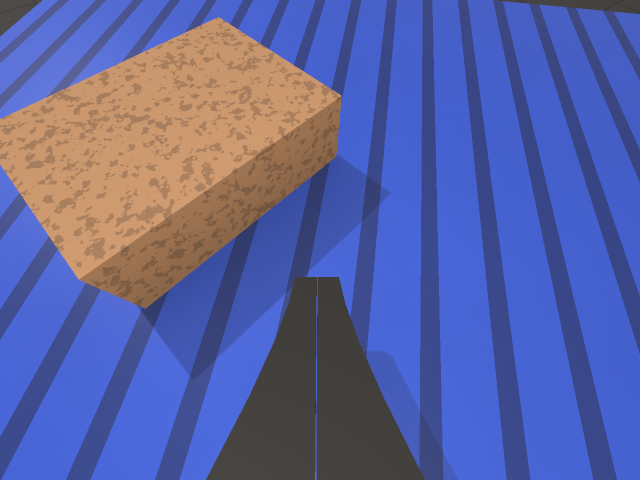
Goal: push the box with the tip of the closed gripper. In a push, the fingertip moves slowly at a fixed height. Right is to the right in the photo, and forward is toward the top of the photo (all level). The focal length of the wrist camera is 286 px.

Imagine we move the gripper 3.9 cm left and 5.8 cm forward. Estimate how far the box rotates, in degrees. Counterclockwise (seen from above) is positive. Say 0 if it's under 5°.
7

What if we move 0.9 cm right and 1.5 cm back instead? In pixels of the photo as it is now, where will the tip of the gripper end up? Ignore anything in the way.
(348, 343)
